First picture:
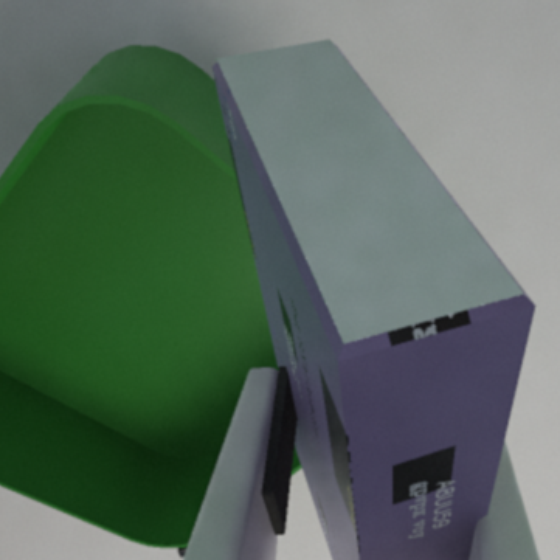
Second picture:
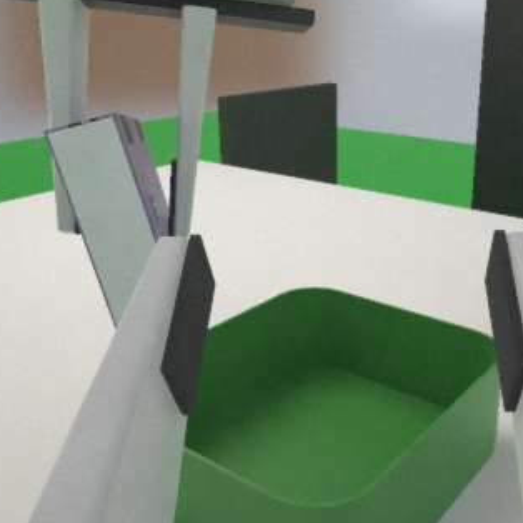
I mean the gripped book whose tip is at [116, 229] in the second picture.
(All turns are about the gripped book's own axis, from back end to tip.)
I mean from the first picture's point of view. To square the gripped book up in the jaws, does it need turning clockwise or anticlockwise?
Clockwise
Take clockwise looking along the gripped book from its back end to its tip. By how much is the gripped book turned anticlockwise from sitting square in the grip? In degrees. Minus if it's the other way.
-20
